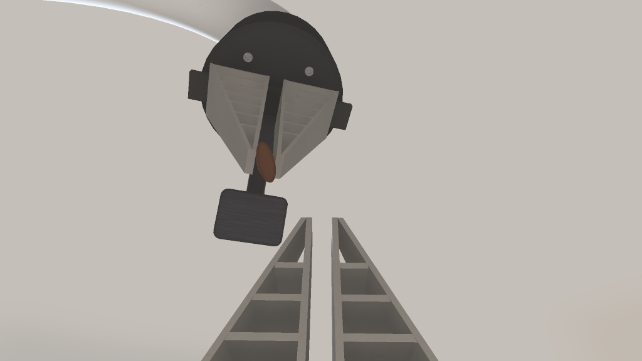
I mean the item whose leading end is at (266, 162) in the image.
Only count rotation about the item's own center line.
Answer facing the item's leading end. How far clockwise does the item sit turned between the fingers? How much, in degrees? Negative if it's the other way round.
-23
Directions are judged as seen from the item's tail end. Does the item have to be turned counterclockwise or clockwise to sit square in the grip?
counterclockwise
